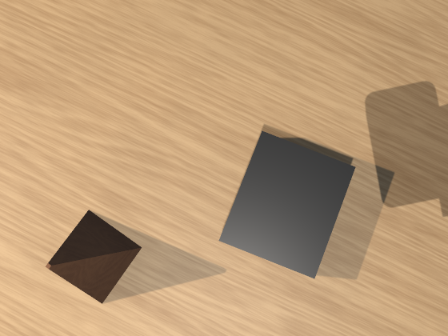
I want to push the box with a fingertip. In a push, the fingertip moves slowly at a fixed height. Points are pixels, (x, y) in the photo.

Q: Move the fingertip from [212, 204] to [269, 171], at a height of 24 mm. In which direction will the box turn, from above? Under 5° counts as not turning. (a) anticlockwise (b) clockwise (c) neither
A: b
